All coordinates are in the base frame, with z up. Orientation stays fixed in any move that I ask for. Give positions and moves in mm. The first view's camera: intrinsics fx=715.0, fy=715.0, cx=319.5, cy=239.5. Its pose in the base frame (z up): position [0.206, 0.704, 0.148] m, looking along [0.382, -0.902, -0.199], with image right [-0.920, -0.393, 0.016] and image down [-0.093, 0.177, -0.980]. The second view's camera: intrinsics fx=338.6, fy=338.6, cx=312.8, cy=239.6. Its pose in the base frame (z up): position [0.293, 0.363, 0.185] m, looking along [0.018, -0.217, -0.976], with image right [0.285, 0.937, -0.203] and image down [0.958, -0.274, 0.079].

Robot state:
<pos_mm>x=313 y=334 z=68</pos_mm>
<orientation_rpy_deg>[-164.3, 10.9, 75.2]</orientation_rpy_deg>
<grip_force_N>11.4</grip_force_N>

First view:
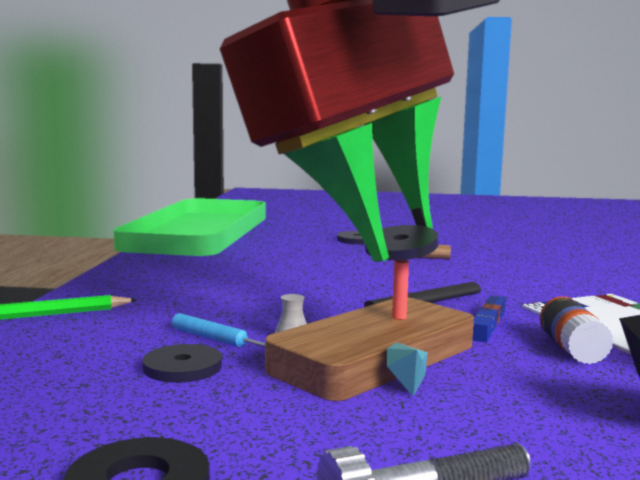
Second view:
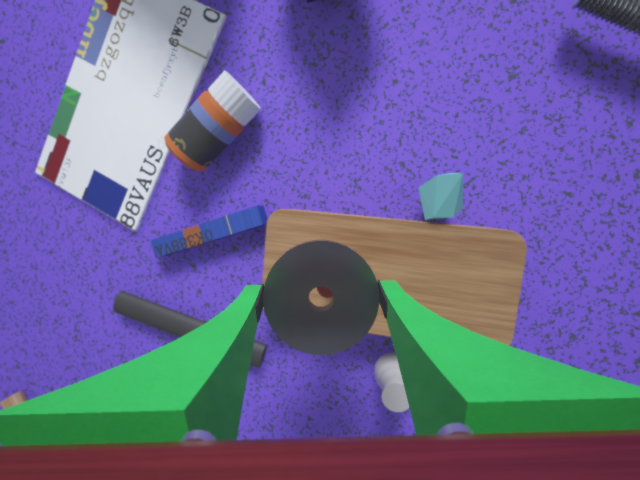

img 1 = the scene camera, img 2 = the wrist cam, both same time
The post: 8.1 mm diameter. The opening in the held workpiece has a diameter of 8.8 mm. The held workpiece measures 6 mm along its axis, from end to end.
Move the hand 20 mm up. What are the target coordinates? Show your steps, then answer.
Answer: Now at x=313 y=334 z=68
Move by x=0 y=0 z=20
x: 313 + 0 = 313
y: 334 + 0 = 334
z: 68 + 20 = 88
So: x=313 y=334 z=88
